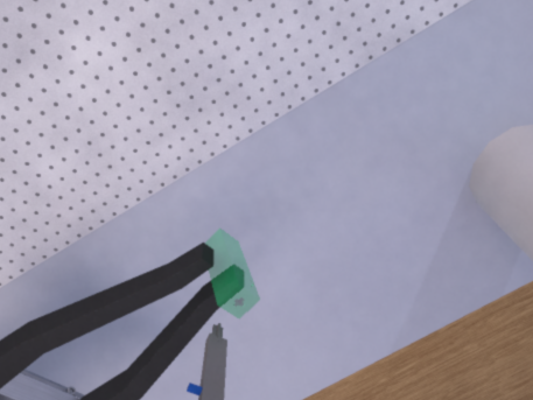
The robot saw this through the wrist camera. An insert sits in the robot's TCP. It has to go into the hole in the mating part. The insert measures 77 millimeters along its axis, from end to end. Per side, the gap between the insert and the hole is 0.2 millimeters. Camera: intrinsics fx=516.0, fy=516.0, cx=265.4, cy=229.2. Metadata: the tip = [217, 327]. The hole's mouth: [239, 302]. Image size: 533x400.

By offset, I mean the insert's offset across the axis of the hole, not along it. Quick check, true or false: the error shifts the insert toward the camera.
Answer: False
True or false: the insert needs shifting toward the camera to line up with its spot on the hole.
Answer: True
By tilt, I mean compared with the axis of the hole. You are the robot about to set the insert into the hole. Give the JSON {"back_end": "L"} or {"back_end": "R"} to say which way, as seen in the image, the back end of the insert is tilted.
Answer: {"back_end": "L"}
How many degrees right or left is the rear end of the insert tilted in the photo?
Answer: 9° left.
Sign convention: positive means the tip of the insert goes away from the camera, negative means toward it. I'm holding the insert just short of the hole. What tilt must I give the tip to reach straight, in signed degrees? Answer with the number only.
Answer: -13
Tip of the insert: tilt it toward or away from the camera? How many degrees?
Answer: Toward, 13°
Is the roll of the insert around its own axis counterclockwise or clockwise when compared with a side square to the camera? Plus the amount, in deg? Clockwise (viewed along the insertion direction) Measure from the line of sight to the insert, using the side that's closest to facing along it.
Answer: Hard to tell from this view: probably between 26 deg clockwise and 9 deg counterclockwise. A closer look or another angle would help.
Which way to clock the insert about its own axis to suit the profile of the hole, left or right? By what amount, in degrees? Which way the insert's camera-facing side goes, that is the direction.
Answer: Can't tell exactly from this view: probably between 6 deg right and 41 deg right. A closer look or another angle would help.
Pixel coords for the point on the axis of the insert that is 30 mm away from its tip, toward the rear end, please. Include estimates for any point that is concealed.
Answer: [212, 380]
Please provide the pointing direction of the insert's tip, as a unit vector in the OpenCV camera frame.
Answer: [-0.04, -0.34, 0.94]
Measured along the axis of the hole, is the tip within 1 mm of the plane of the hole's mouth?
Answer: Yes
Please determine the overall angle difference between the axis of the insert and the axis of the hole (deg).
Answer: 16 deg
